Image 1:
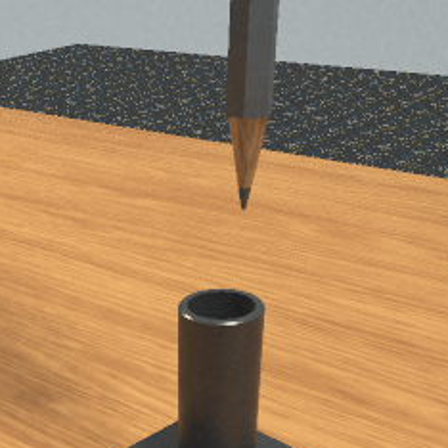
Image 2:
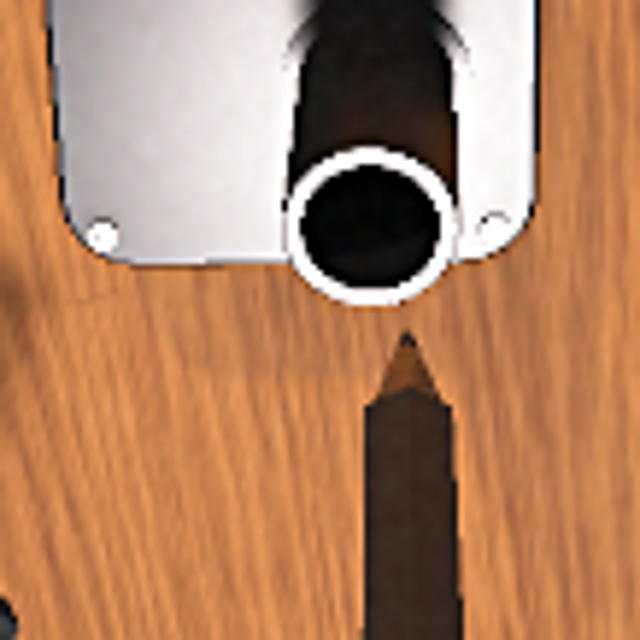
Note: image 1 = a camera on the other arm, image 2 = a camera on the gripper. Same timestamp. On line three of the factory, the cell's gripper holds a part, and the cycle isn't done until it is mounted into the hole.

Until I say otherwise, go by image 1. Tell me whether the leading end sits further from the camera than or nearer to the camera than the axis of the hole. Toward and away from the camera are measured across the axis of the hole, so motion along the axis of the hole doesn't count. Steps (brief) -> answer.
Image 1: leading end at (243, 208), hole at (221, 304)
Image 2: leading end at (406, 334), hole at (370, 228)
Let g be the gap along the axis, d the offset away from image 1's camera, and s the offset to the right in image 1
s ≈ 4.0 mm
In image 1 it looks 20.0 mm out along the axis: 0.91 g + 0.41 d = 20.0
In image 2 it looks 10.5 mm out along the axis: 0.43 g - 0.62 d + 0.65 s = 10.5
Solving: g = 21.1 mm, d = 1.9 mm
Answer: Further
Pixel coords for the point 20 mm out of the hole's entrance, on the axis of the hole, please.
(224, 216)
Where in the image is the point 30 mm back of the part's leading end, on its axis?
(252, 52)
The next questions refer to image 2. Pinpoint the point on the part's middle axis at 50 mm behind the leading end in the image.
(412, 617)
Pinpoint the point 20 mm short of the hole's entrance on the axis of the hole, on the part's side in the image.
(367, 313)
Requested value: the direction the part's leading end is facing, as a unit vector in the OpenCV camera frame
[-0.02, -0.57, 0.82]
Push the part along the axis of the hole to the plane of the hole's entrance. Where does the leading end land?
(407, 243)
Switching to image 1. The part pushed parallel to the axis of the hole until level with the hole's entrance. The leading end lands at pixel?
(239, 301)
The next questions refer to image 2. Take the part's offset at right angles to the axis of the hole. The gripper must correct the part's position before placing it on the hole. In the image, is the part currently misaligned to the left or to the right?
To the right
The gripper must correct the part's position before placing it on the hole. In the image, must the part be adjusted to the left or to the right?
To the left
